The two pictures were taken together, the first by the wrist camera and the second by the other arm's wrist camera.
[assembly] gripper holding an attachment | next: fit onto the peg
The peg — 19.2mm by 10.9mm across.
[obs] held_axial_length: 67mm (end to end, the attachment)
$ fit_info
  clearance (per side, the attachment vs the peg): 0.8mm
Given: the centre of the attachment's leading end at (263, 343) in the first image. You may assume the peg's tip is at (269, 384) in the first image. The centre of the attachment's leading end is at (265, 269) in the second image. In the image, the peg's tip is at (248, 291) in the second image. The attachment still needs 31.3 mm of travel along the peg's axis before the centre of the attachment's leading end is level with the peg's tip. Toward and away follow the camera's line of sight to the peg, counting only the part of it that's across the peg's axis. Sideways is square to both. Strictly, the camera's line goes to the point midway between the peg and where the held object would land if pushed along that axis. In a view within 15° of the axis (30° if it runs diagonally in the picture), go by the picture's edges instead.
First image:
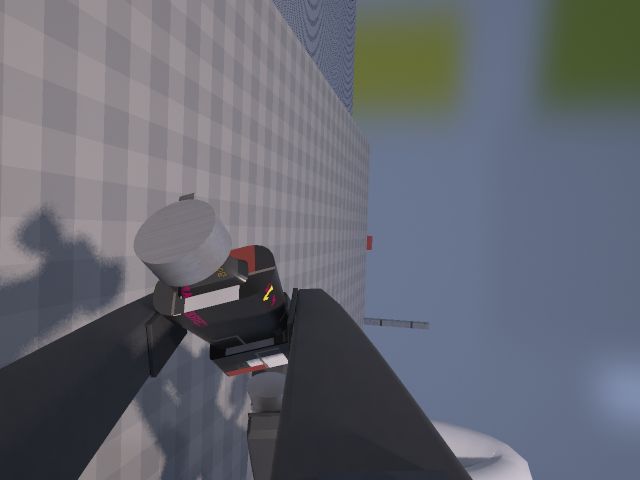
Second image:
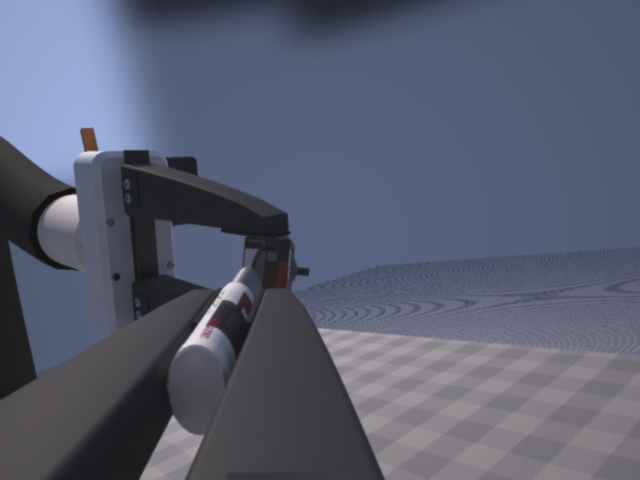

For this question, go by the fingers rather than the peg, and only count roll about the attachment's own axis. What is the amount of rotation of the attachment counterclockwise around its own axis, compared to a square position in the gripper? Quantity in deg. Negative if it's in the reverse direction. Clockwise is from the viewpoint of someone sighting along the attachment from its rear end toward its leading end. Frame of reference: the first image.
5
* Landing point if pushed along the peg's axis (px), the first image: (271, 377)

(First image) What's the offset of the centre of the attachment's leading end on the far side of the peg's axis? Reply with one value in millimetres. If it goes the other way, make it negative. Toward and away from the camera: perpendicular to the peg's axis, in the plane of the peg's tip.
2.5
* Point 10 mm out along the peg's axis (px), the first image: (267, 374)

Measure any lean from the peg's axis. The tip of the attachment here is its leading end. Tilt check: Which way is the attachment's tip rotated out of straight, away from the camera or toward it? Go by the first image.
The tip is rotated 4° toward the camera.
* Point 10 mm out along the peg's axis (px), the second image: (251, 284)

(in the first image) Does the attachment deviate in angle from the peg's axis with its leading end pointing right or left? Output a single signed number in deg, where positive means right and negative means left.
14
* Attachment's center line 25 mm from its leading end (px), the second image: (271, 269)
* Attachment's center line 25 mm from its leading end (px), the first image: (236, 309)

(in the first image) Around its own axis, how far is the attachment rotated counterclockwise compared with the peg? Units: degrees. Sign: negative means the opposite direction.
5

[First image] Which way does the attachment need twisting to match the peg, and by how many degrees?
Clockwise, 5°
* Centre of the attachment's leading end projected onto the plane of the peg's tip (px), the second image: (255, 290)
